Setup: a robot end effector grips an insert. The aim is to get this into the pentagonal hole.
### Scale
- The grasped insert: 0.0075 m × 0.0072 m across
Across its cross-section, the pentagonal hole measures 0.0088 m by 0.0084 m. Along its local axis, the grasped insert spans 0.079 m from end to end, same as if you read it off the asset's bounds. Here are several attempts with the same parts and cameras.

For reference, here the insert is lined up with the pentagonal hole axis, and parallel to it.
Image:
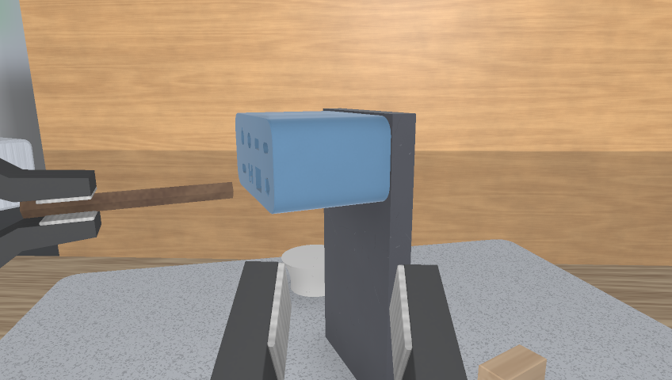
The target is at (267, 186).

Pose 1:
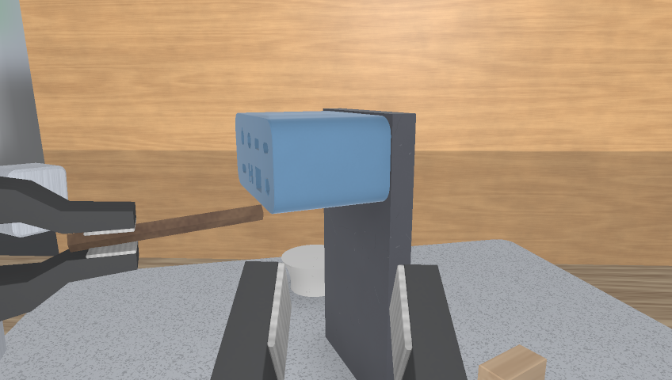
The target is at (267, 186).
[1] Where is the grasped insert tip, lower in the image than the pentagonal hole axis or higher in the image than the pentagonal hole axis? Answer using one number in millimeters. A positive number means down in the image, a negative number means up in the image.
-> +11.5

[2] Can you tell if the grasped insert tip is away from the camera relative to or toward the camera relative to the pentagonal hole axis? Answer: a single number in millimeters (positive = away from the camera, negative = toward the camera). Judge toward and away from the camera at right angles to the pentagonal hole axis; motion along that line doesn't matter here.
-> +3.9
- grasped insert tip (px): (261, 211)
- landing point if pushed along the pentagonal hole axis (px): (267, 210)

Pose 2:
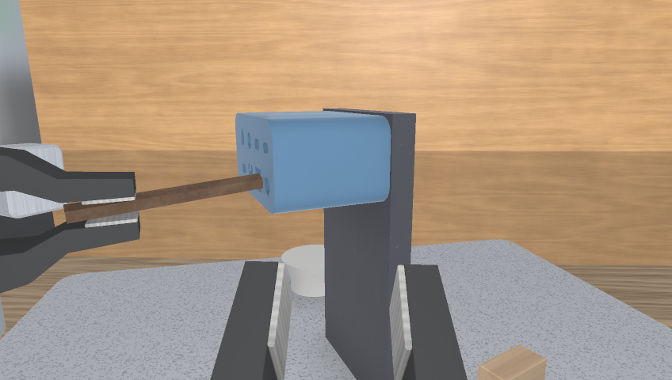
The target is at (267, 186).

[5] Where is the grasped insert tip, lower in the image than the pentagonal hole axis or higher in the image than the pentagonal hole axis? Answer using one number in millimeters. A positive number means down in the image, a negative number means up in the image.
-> -2.6

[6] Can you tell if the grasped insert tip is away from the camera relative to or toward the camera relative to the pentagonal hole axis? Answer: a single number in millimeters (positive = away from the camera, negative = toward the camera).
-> +3.6
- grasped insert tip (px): (260, 181)
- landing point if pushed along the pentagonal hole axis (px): (264, 181)

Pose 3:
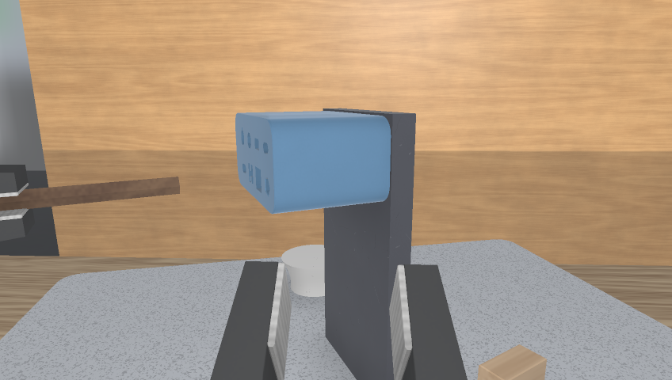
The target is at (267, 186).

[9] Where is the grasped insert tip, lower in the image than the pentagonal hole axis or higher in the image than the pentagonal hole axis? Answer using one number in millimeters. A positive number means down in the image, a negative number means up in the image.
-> -4.1

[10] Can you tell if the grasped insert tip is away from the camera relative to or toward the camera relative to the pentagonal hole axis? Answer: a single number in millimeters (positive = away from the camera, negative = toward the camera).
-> -1.0
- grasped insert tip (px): (178, 184)
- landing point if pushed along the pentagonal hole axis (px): (266, 177)

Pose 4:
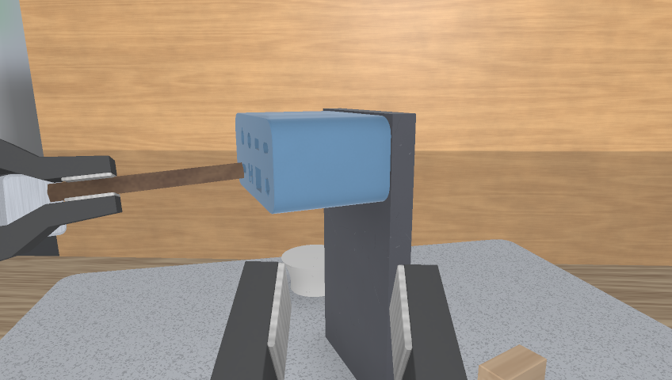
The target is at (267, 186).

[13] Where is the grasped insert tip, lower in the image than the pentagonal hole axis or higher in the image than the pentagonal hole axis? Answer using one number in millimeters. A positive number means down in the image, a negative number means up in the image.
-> -8.4

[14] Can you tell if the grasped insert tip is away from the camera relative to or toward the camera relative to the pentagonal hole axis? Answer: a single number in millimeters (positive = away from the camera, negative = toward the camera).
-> +8.6
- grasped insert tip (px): (242, 170)
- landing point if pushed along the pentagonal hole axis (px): (261, 169)

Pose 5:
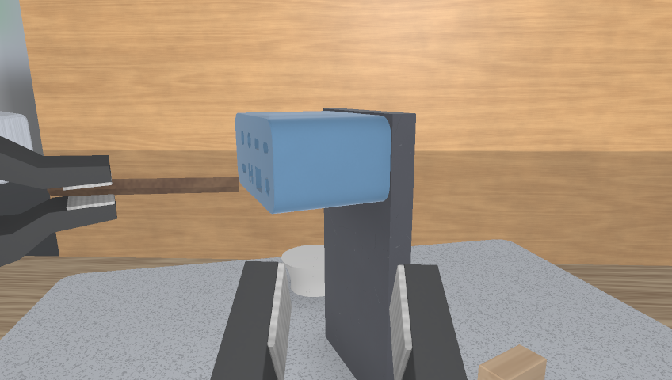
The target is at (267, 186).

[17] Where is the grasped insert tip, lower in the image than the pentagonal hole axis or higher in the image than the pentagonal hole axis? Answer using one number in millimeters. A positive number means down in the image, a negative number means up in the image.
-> -2.4

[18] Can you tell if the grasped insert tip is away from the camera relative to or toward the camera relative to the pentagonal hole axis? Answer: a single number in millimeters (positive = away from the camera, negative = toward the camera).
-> +10.8
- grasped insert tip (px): (238, 183)
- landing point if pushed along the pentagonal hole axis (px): (261, 181)

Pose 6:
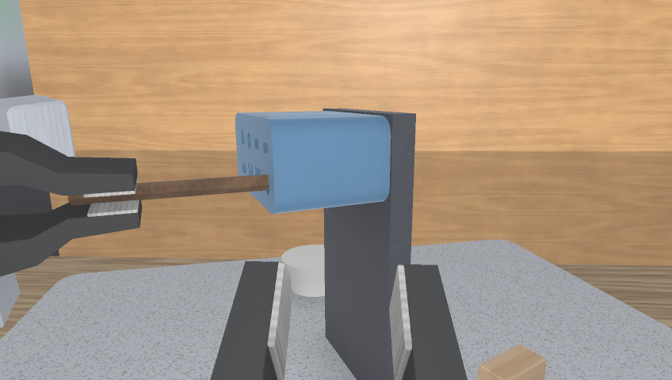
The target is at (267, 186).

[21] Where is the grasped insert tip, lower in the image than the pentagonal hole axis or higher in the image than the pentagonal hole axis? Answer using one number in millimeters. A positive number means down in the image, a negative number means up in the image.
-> -2.2

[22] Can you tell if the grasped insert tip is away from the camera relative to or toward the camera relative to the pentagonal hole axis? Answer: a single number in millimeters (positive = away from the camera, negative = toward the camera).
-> -3.3
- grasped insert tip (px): (267, 181)
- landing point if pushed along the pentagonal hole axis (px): (268, 181)

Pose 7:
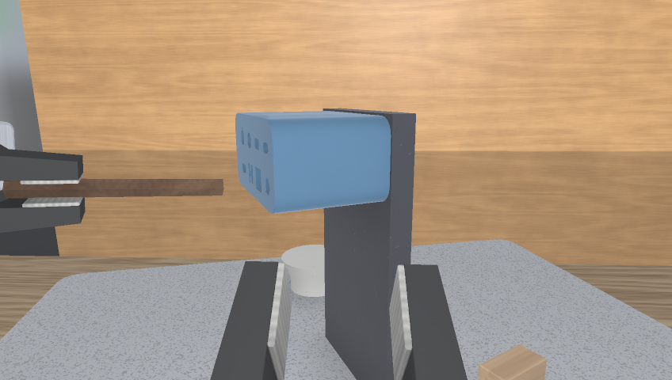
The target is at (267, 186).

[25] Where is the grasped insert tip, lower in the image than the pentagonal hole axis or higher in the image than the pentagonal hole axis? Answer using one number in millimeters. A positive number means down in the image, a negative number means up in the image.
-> -1.6

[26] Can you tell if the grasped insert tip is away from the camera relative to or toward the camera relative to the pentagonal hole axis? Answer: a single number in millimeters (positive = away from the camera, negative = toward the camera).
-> -0.7
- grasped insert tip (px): (222, 186)
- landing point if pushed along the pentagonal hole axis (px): (267, 182)
